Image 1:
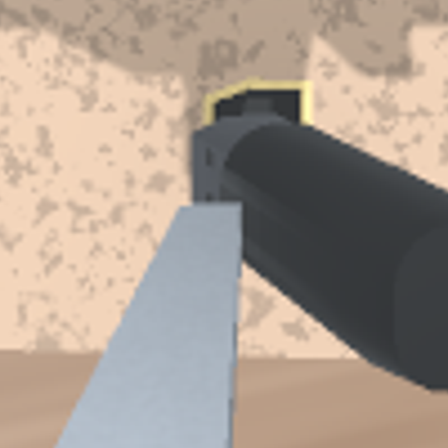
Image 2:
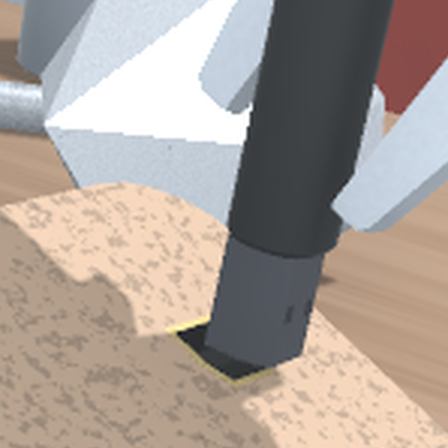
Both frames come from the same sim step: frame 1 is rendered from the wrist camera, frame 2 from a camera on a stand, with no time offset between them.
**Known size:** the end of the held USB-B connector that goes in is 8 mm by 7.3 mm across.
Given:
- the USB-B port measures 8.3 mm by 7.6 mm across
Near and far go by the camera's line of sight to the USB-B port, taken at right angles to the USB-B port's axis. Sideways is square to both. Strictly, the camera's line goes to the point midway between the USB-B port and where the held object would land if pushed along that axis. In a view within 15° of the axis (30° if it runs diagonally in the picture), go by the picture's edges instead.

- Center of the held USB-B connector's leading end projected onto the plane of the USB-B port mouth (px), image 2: (249, 360)
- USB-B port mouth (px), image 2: (224, 349)
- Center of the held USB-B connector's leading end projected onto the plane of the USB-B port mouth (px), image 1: (231, 159)
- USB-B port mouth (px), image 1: (256, 137)
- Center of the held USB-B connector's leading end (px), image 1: (231, 163)
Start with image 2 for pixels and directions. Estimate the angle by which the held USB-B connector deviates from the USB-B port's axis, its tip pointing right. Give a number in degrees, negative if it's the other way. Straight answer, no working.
+19
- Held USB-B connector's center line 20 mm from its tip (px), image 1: (317, 217)
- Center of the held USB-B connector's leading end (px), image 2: (256, 350)
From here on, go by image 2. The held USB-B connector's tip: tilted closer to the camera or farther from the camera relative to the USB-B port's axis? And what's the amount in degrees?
7 degrees closer
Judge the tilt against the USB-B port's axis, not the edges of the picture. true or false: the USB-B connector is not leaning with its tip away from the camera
true
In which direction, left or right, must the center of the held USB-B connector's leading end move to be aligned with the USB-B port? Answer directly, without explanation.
Left
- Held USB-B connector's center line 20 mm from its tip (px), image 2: (298, 161)
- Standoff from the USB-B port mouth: 1.3 mm
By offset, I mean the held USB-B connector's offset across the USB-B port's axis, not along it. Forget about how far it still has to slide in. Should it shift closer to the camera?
Yes
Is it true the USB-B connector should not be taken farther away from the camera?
Yes
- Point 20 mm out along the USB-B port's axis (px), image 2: (322, 195)
